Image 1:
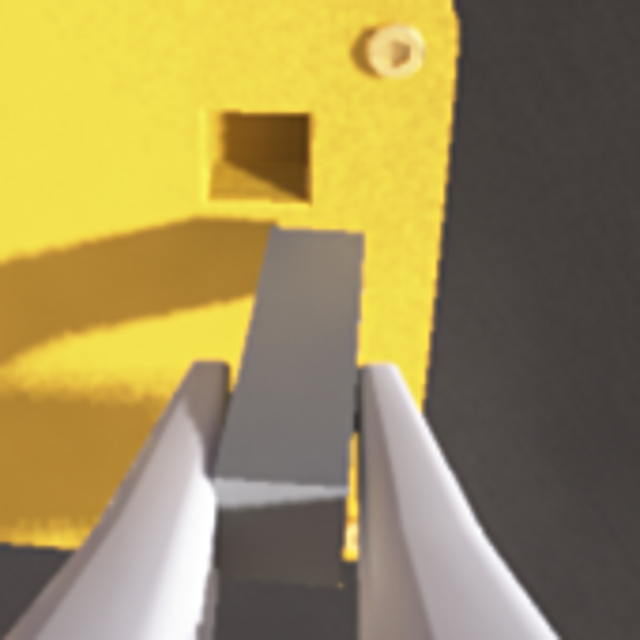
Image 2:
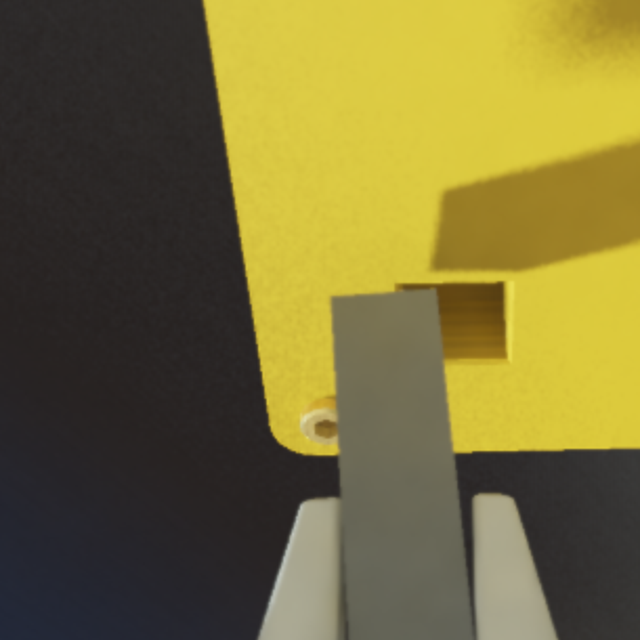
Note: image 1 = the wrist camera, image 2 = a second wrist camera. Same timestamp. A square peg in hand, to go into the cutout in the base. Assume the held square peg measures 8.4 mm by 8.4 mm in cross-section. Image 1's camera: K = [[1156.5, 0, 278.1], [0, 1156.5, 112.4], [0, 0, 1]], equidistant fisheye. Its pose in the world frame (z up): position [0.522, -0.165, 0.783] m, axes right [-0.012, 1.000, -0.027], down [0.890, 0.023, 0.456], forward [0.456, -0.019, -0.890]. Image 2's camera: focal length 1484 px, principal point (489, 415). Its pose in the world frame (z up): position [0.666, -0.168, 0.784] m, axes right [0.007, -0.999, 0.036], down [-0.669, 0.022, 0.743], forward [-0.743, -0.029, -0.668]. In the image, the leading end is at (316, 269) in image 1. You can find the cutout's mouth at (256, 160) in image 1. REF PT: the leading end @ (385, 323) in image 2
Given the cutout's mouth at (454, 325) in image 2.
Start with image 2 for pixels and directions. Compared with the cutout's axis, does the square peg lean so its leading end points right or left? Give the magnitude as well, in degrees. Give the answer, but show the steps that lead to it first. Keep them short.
Leading end at (385, 323)
20 mm back along its center line: (402, 536)
If it were straight, that would be at (382, 518)
The difference has a component of 19.7 px right
At about 13.76 px/mm, that's 19.7 / 13.76 = 1.4 mm
Its rear end leans asin(1.4 / 20) = 4° that way, so its leading end points left
Answer: left, 4 degrees
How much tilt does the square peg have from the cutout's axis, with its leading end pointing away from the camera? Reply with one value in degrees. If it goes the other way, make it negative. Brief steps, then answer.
If it were straight, the square peg would be seen about 44° from end-on
It's seen about 51° from end-on
Its rear end leans 51 - 44 = 7° away from the camera, so its leading end points toward the camera
Answer: -7
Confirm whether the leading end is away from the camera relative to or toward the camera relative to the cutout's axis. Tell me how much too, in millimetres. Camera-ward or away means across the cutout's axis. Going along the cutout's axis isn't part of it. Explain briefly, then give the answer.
Image 2: leading end at (385, 323), cutout at (454, 325)
Image 1: leading end at (316, 269), cutout at (256, 160)
Let g be the gap along the axis, d the offset away from image 2's camera, and s the offset to the right in image 2
s ≈ -5.9 mm
In image 2 it looks -0.3 mm out along the axis: 0.7 g + 0.71 d + 0.02 s = -0.3
In image 1 it looks 9.3 mm out along the axis: 0.49 g - 0.87 d + 0.05 s = 9.3
Solving: g = 7.0 mm, d = -7.1 mm
Answer: toward, 7.1 mm
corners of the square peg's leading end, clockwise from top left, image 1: (271, 225), (365, 230), (361, 312), (269, 307)
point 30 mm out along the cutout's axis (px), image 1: (238, 370)
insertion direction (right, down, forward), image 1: [0.03, -0.46, 0.89]
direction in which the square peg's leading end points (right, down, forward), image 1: [0.09, -0.34, 0.93]
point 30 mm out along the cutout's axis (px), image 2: (462, 607)
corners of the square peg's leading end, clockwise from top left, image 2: (329, 294), (436, 286), (437, 351), (337, 358)
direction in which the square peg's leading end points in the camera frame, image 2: [-0.10, -0.82, 0.57]
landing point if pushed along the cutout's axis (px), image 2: (386, 265)
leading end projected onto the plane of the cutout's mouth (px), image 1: (316, 227)
